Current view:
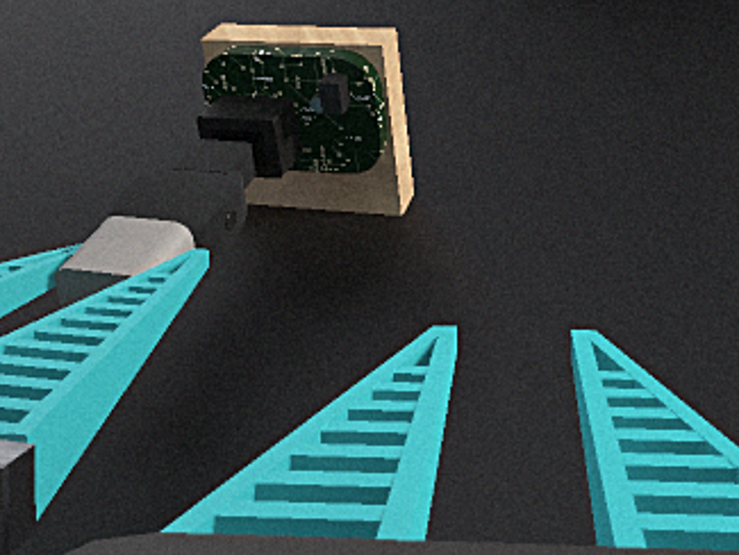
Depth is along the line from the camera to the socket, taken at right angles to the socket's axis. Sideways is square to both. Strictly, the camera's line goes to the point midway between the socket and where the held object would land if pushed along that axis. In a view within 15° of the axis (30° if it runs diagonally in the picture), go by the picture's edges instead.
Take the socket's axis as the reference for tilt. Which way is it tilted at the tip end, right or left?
left
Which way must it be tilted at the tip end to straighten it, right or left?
right
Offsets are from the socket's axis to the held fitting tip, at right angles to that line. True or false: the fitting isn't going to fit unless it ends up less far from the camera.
True
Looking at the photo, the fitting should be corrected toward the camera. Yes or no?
Yes
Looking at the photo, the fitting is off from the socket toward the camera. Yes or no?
No
